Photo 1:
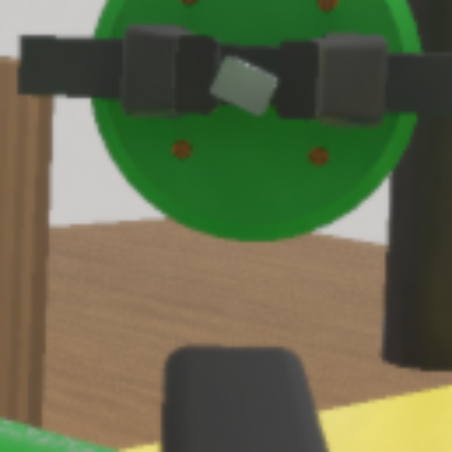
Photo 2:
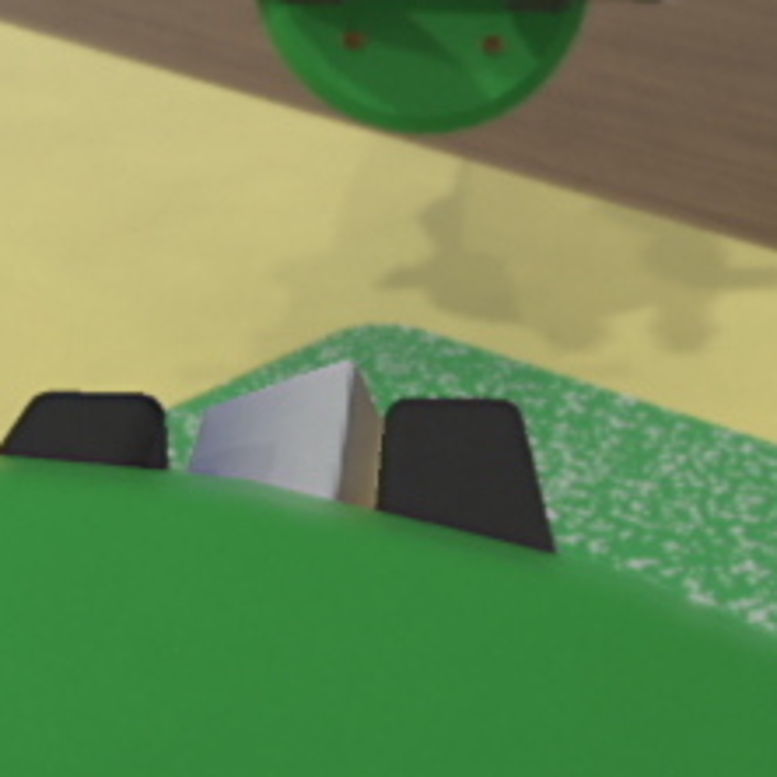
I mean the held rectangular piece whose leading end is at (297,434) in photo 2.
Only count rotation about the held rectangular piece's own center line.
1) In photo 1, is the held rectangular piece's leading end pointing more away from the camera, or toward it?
Toward

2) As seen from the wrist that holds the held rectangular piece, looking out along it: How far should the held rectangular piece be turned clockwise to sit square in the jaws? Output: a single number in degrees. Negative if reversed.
22

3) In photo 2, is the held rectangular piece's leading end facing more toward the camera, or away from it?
Away

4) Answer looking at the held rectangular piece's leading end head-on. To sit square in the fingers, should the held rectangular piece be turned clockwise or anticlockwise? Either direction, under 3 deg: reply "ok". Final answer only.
Anticlockwise
